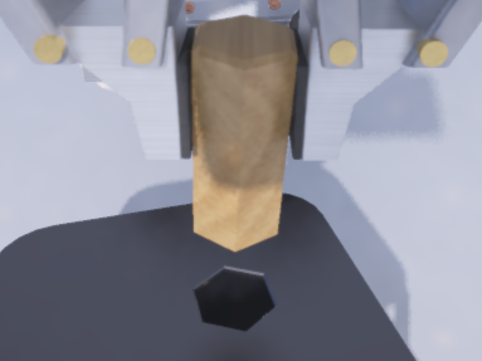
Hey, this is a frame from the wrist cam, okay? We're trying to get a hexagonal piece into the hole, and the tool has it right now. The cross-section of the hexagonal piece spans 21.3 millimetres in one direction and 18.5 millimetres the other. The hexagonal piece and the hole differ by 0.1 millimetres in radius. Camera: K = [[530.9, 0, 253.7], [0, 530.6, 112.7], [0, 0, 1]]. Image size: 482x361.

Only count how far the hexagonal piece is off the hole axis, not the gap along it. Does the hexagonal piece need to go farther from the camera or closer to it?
Farther from the camera, by 1.3 mm.

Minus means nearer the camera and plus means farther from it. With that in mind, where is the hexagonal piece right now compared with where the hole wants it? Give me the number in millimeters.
-1.3 mm

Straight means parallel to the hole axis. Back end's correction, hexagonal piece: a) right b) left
b

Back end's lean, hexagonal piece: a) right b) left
a

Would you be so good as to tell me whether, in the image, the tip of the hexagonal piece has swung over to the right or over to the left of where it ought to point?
It has swung 2° over to the left.

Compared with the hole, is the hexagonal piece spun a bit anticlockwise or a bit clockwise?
clockwise

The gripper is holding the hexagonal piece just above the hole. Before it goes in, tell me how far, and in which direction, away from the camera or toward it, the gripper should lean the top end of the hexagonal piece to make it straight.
7 degrees, away from the camera

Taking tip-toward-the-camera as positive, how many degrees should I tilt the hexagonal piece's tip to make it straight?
7 degrees

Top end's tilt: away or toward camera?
toward
